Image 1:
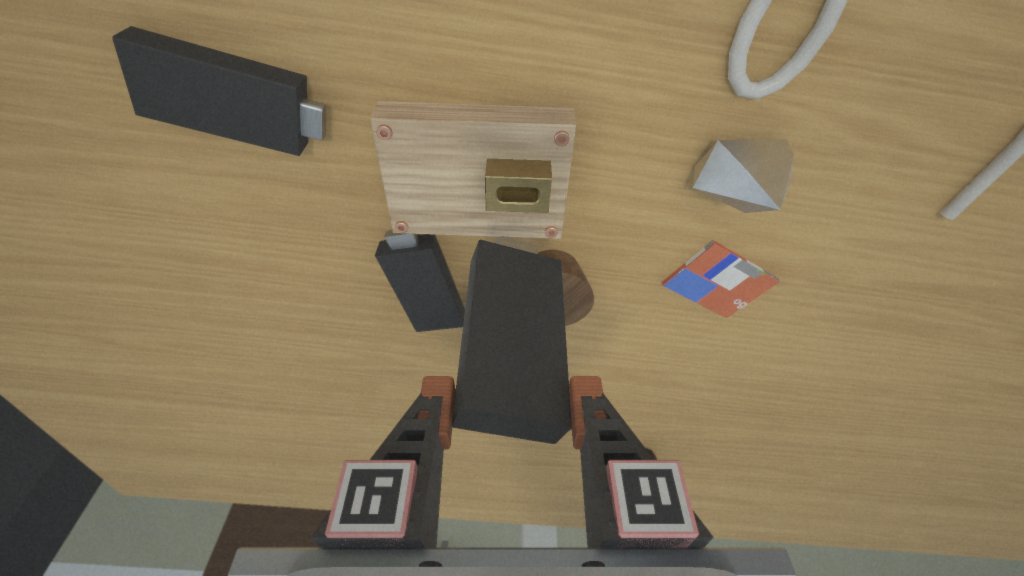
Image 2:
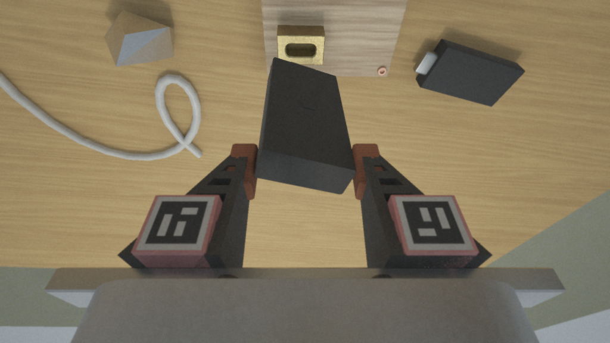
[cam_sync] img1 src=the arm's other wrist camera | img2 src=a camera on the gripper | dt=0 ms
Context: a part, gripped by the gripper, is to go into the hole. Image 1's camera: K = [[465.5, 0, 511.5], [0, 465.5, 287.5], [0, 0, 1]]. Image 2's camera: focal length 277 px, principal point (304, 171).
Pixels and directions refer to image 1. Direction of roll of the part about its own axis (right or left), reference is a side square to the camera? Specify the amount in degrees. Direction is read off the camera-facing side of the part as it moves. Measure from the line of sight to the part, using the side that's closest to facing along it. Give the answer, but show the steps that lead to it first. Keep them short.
Across its tip, its midline runs from (497, 240) to (534, 250)
Square to the camera, that would run from (496, 244) to (536, 245)
So it's rolled about 18° right
=> Right, 18 deg
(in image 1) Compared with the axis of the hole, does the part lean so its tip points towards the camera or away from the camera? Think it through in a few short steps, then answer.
If it were straight, the part would be seen about 41° from end-on
It's seen about 44° from end-on
Its back end leans 44 - 41 = 3° away from the camera, so its tip points towards the camera
=> Towards
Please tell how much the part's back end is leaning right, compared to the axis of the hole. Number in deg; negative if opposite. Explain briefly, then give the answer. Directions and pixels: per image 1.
Tip at (516, 245)
50 mm back along its center line: (513, 352)
If it were straight, that would be at (513, 347)
The difference has a component of 0.5 px left
At about 3.1 px/mm, that's 0.5 / 3.1 = 0.2 mm
Its back end leans asin(0.2 / 50) = 0° that way
=> 0
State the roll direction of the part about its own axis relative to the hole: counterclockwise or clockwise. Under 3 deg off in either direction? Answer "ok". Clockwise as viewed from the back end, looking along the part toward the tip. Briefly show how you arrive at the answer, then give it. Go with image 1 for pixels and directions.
Across its tip, its midline runs from (497, 240) to (534, 250)
Matched to the hole, that would run from (496, 244) to (536, 245)
So it's rolled about 17° clockwise
=> Clockwise
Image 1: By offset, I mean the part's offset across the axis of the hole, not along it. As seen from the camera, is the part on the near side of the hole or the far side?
far
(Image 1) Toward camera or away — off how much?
3.3 mm away from the camera.
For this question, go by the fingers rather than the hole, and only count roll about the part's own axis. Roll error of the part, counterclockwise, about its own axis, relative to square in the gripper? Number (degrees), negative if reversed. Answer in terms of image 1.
-18
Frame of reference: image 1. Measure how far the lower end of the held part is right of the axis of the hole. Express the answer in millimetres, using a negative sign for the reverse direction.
-0.2
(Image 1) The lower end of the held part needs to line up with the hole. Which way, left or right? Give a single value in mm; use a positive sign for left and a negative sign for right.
-0.2
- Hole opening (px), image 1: (517, 195)
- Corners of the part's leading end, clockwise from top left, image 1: (499, 235), (537, 245), (532, 255), (495, 245)
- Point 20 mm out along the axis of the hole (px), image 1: (517, 224)
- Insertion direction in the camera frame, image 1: [0.02, -0.72, 0.70]
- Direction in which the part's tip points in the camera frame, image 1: [0.03, -0.75, 0.66]
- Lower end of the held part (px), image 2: (301, 70)
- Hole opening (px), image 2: (300, 50)
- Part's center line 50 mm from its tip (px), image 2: (303, 128)
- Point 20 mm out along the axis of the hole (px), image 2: (301, 67)
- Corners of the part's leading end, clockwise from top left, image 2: (289, 60), (317, 69), (313, 79), (285, 71)
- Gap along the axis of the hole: 29.0 mm
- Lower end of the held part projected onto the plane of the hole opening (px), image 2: (301, 45)
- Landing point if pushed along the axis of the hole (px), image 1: (517, 202)
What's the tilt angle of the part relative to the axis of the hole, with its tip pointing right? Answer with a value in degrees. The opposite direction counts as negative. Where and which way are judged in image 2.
0
